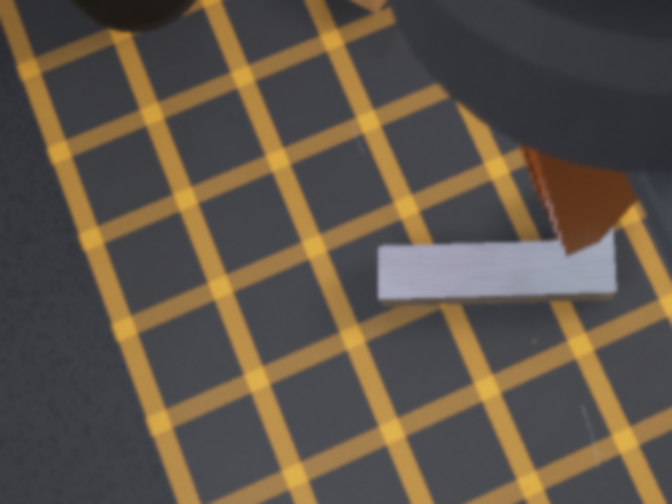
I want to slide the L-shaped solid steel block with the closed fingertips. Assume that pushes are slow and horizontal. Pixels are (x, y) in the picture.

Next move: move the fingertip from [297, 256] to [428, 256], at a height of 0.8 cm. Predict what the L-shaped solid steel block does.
It slides along with almost no turn.
